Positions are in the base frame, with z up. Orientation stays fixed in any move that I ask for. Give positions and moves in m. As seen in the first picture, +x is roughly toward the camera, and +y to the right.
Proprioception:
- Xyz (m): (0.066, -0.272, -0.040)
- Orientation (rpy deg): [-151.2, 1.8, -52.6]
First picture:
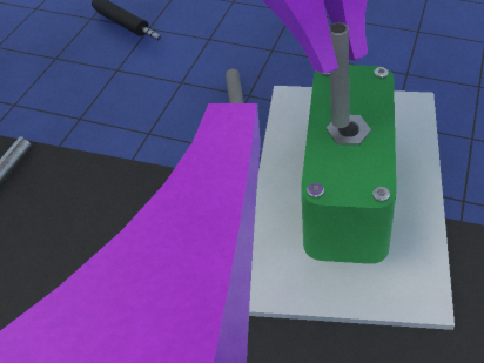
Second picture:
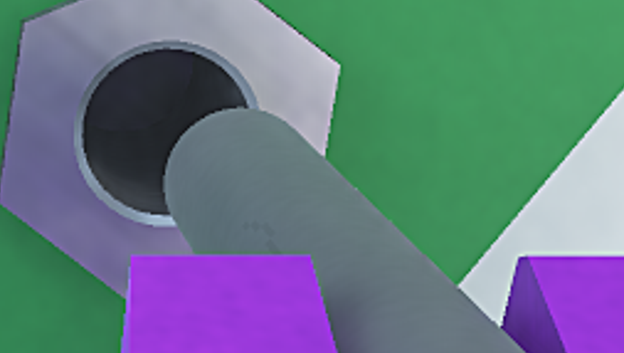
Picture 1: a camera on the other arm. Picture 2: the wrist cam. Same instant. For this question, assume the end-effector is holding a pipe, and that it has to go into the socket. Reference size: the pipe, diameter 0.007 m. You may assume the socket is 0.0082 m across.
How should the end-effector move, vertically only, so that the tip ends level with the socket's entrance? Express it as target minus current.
(0.000, 0.000, -0.004)

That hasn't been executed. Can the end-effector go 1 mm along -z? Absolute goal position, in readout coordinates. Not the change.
(0.066, -0.272, -0.041)
